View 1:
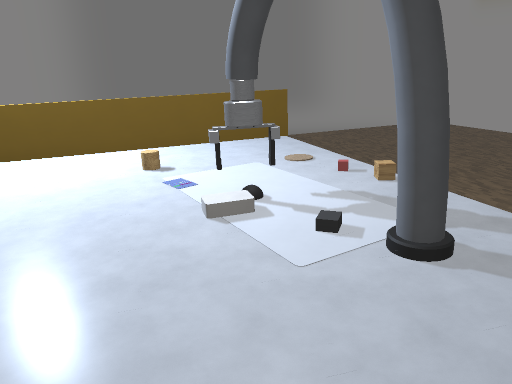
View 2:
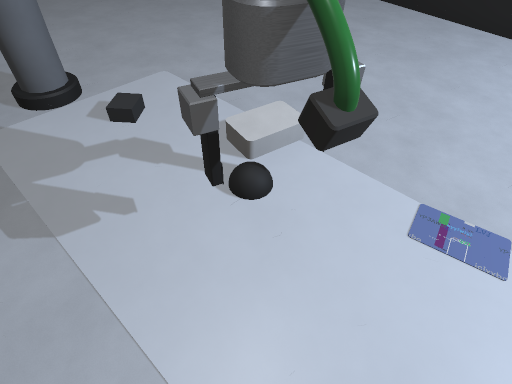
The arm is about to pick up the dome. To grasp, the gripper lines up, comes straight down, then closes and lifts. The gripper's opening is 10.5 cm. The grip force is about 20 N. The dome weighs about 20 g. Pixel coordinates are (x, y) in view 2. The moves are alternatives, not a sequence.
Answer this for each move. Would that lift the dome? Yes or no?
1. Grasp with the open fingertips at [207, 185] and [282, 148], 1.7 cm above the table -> No
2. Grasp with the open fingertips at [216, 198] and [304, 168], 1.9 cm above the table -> No
